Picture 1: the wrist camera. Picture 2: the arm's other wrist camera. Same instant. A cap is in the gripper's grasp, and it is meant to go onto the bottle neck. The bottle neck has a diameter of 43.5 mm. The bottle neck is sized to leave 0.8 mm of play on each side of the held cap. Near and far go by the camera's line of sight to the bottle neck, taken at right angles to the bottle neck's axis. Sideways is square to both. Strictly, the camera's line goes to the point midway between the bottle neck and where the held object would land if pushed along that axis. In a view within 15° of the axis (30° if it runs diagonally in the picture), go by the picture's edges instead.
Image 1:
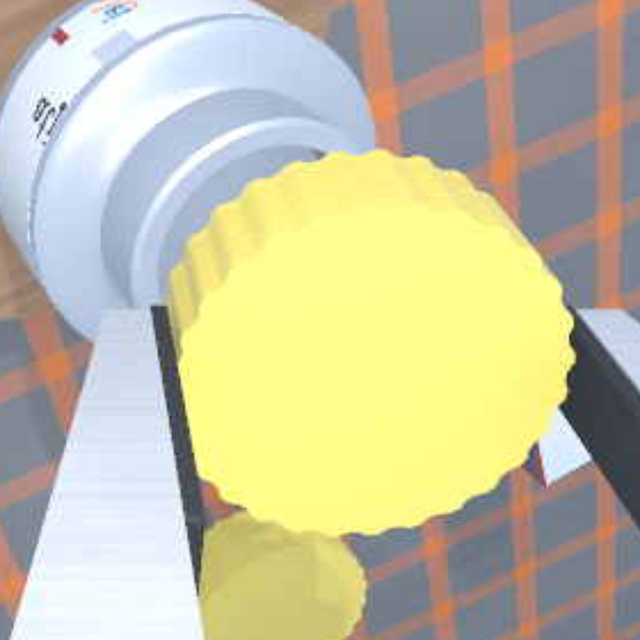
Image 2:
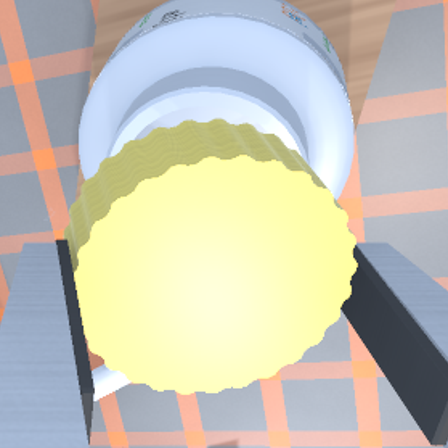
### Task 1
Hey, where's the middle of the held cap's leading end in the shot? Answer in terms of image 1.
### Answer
[341, 319]

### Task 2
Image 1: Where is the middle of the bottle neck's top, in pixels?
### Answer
[263, 253]

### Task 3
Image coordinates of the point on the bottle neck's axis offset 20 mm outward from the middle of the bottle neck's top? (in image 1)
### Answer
[330, 316]

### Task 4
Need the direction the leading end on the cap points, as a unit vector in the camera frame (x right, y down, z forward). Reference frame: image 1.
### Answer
[0.00, -0.51, 0.86]

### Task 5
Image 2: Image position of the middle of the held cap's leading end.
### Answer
[191, 240]

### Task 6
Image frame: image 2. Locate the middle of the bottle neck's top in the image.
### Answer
[202, 184]

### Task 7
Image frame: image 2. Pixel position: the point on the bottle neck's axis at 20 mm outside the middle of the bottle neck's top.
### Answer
[193, 227]

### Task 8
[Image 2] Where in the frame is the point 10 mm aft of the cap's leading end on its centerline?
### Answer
[203, 267]

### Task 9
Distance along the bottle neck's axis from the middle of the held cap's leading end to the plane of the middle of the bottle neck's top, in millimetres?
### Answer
23.0 mm

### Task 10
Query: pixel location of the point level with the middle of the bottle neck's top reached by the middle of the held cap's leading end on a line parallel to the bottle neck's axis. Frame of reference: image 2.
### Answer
[201, 189]

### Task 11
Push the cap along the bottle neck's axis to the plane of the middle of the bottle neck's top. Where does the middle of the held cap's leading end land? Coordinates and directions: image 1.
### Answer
[264, 247]

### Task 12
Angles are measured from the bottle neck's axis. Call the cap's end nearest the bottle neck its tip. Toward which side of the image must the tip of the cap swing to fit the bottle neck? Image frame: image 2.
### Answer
Right

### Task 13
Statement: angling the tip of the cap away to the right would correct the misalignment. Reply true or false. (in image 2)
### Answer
true

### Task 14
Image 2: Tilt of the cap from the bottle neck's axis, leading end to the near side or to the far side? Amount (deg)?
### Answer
1° to the far side

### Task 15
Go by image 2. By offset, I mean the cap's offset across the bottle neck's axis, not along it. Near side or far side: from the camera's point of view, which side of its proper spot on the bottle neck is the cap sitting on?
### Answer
Far side

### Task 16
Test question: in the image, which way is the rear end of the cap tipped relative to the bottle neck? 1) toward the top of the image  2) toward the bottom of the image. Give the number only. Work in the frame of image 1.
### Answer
2

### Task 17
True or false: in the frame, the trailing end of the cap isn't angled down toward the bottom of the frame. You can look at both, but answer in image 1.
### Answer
False
